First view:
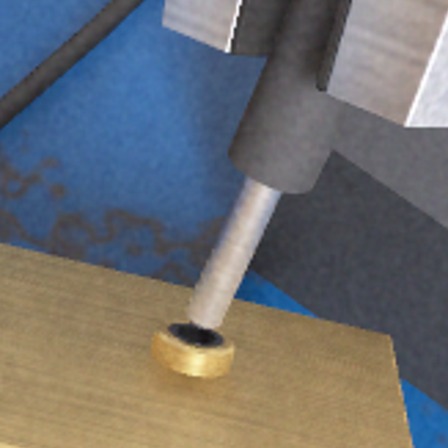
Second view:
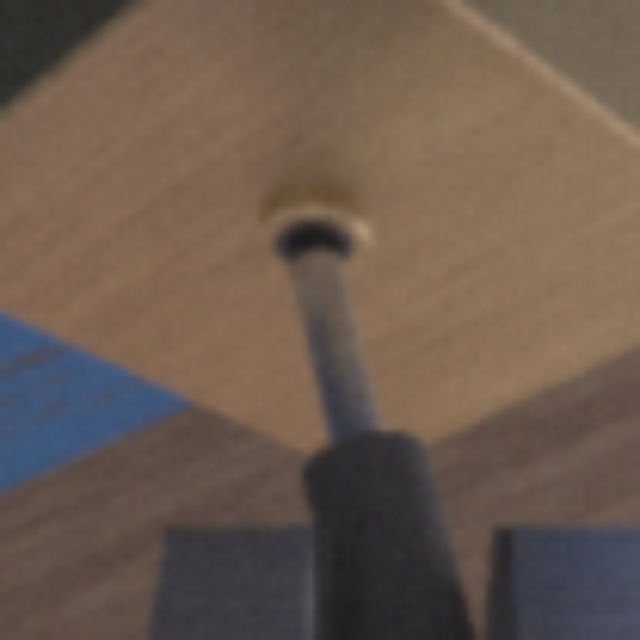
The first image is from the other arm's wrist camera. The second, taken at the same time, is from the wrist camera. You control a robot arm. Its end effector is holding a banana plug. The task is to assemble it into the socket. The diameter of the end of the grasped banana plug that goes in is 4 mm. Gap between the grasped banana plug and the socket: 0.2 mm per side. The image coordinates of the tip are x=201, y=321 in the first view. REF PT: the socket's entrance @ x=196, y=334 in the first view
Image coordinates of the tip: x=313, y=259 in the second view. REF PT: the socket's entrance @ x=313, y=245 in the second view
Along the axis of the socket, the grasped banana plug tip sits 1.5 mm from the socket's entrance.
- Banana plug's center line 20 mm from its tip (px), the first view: x=279, y=149
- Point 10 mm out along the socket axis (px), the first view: x=220, y=242
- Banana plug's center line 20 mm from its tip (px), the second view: x=369, y=487
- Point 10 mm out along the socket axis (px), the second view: x=309, y=355
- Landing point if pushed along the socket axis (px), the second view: x=313, y=244
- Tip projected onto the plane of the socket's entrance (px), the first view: x=197, y=334
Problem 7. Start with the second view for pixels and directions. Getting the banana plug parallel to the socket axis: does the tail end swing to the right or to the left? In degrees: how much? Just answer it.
13° left
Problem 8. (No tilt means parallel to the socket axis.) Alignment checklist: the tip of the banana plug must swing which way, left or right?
right
